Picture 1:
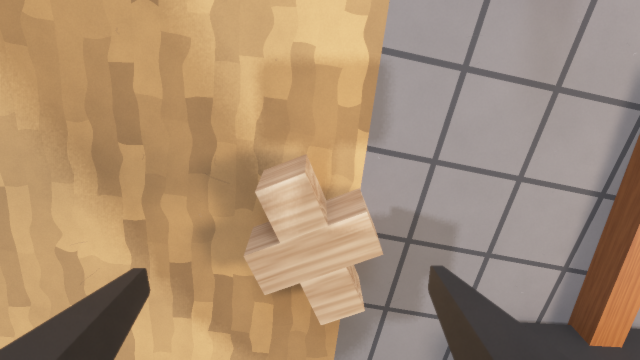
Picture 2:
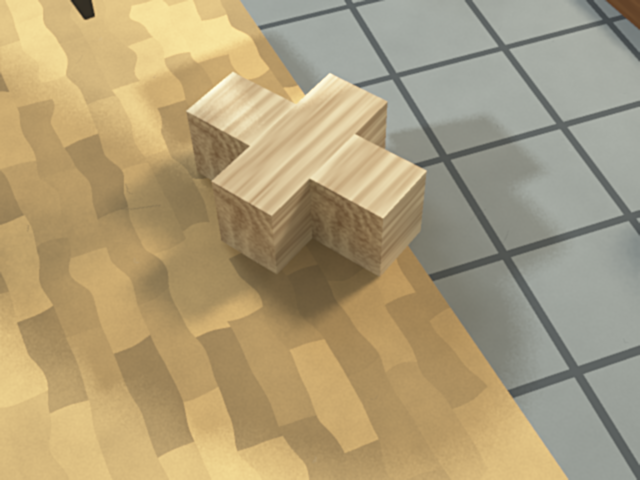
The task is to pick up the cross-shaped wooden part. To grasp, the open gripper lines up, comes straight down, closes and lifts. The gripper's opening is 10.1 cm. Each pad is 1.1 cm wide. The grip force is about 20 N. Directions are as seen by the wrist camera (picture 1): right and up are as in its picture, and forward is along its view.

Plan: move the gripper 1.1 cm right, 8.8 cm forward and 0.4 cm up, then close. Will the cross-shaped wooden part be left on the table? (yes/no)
no

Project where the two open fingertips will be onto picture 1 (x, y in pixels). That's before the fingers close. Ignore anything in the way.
(235, 234) and (405, 232)

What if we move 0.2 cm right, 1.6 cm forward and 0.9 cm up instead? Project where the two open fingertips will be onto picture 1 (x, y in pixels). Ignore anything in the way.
(170, 246) and (422, 244)

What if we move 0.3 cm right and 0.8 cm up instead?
(157, 257) and (438, 255)

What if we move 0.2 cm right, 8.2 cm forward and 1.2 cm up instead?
(216, 221) and (391, 220)

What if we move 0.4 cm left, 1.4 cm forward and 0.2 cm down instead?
(153, 275) and (407, 273)

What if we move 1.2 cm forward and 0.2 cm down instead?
(162, 276) and (420, 274)

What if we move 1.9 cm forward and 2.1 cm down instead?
(170, 316) and (415, 314)
